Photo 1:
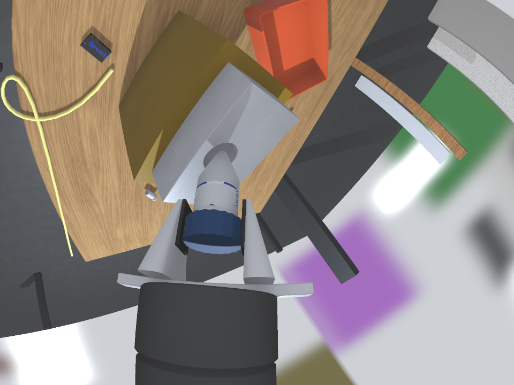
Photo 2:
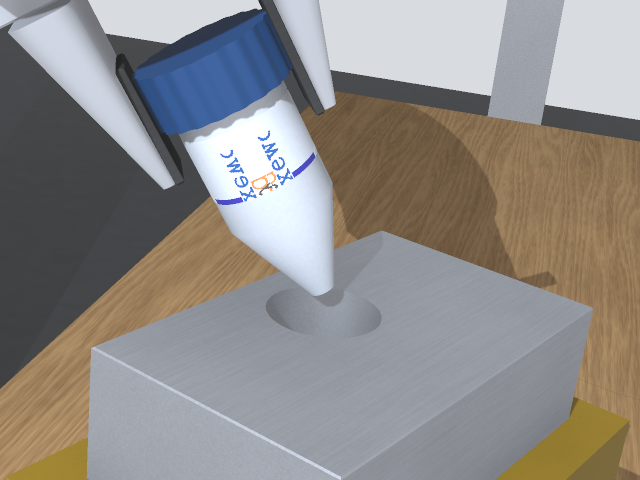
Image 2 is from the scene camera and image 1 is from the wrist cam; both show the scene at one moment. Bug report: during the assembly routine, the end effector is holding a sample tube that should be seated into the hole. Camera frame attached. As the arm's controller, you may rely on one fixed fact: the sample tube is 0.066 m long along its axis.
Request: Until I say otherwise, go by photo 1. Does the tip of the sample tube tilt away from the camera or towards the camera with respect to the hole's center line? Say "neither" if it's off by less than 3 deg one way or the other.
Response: Away

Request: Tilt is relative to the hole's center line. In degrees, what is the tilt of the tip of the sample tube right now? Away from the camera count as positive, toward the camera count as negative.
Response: +11°

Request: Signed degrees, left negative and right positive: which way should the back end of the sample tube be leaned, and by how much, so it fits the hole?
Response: +29°

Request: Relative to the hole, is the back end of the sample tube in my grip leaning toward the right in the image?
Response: No

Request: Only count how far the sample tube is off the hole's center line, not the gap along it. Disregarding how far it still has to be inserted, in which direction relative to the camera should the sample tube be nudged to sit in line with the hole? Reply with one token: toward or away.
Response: away

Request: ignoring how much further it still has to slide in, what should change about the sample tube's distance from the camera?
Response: make it farther
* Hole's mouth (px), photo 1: (220, 157)
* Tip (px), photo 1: (222, 153)
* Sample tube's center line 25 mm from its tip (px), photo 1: (218, 183)
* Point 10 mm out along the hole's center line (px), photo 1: (226, 166)
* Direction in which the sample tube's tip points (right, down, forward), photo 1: [0.00, -0.83, 0.55]
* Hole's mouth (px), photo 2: (323, 311)
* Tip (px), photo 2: (322, 287)
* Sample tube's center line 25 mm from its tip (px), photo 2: (278, 200)
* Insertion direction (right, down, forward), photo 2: [-0.11, 0.92, 0.37]
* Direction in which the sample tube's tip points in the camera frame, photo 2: [0.41, 0.83, 0.38]
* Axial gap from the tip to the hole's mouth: 3.0 mm
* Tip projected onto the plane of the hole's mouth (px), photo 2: (321, 299)
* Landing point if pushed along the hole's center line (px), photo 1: (220, 151)

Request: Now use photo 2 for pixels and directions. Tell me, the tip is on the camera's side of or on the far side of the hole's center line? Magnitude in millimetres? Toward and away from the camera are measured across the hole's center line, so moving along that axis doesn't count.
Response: 6.6 mm to the far side

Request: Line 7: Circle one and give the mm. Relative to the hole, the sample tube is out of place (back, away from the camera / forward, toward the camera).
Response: Back, away from the camera, 6.6 mm

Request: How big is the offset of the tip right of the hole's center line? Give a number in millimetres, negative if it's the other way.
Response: -1.0

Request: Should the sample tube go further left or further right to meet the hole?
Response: right
